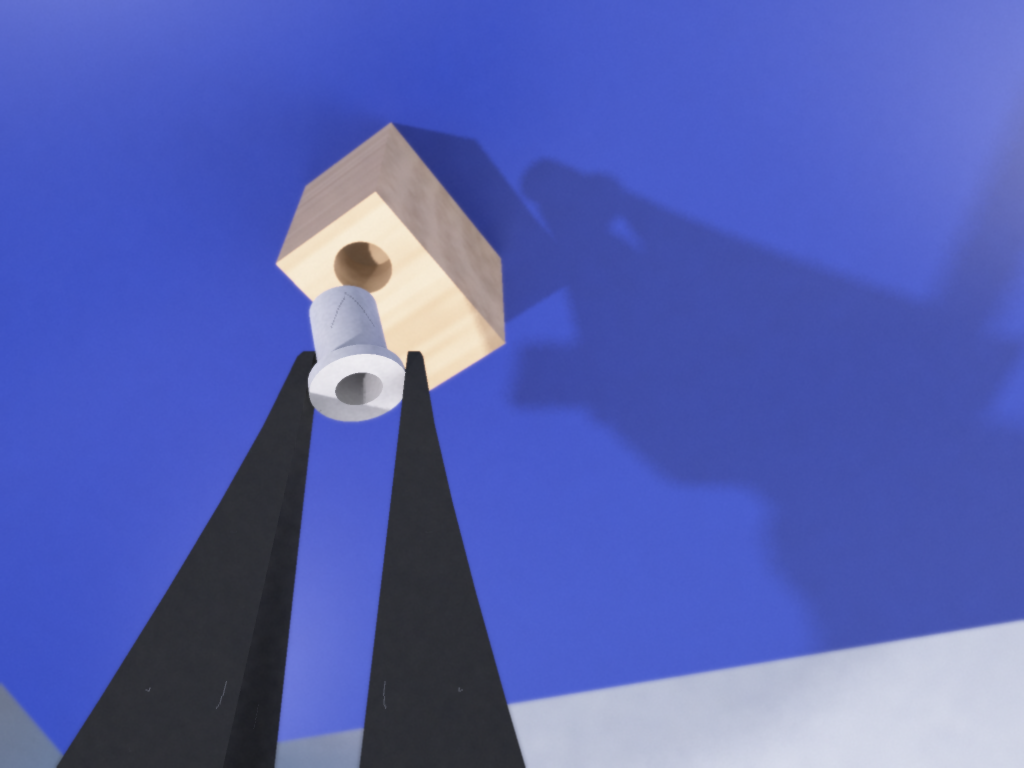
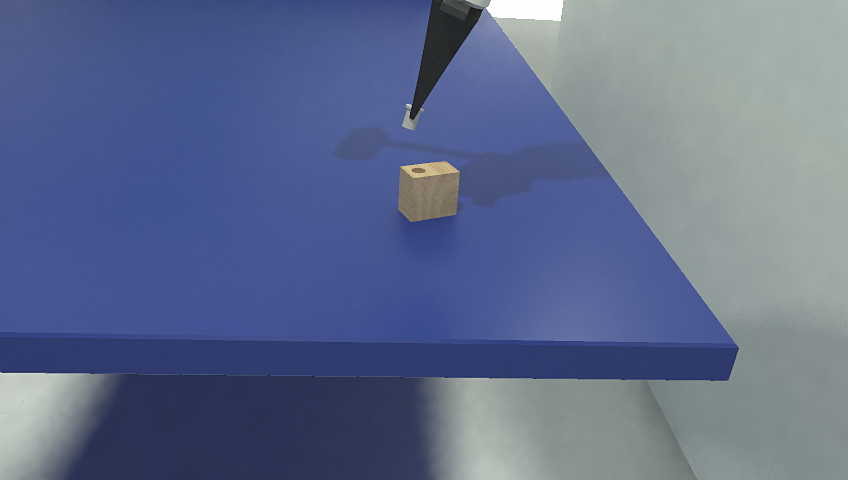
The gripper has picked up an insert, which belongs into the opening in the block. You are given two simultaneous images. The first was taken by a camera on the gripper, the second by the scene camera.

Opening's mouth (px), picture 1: (363, 268)
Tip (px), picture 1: (343, 311)
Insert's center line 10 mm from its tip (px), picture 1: (352, 355)
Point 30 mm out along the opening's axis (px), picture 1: (345, 350)
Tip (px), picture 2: (408, 127)
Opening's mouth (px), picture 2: (418, 170)
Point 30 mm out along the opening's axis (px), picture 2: (420, 135)
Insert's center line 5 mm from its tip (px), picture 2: (410, 121)
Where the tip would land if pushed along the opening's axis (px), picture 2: (406, 168)
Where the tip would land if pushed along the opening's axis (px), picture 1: (364, 220)
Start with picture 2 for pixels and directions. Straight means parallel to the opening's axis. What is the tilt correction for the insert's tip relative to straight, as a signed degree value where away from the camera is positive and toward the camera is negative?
+11°
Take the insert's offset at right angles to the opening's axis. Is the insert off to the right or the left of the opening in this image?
The left
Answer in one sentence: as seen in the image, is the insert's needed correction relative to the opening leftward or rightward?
Its needed correction is rightward.
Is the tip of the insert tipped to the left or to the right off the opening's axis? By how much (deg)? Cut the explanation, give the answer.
15° left
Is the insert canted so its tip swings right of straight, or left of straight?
Left
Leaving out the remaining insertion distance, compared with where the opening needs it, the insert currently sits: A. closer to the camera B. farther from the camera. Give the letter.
B
